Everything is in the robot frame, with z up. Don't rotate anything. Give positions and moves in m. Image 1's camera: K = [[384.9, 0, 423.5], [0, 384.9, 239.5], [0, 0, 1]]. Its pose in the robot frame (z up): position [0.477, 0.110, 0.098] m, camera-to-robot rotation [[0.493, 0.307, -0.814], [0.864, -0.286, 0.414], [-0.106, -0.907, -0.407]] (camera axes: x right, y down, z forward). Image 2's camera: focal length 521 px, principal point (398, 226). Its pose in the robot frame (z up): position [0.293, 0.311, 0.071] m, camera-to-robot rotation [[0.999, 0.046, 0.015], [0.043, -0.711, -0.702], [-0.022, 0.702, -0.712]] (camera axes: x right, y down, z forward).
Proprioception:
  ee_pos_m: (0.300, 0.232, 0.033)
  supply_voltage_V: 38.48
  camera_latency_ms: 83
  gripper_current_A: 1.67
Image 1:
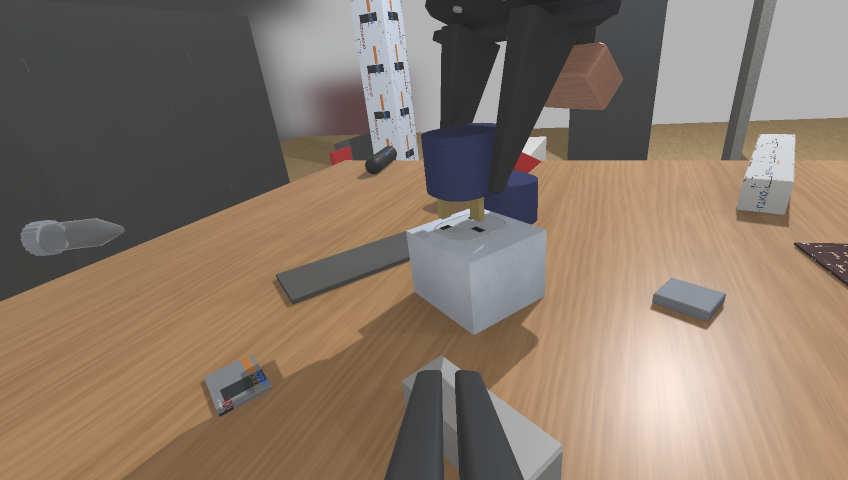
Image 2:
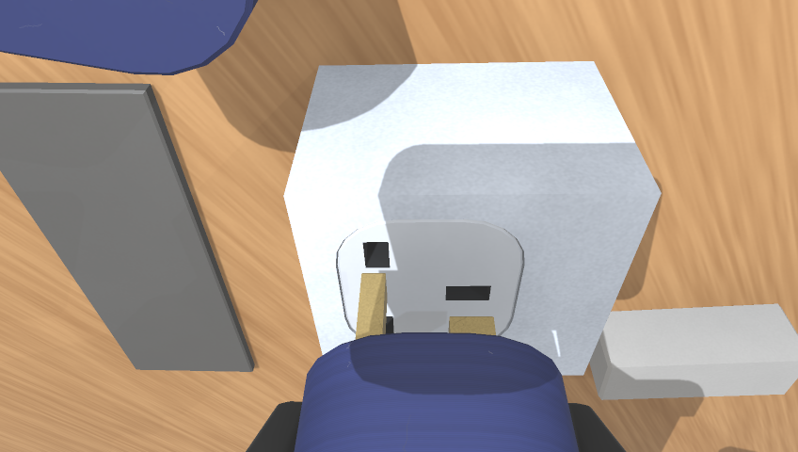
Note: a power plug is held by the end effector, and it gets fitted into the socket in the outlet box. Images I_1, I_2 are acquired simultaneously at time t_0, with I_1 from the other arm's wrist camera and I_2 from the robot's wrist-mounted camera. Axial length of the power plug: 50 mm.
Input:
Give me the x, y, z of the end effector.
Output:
(0.300, 0.232, 0.033)

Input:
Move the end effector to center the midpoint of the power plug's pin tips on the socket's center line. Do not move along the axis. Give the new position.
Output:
(0.300, 0.232, 0.033)

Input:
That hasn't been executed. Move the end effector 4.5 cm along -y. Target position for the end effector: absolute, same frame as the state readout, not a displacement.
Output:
(0.300, 0.187, 0.033)
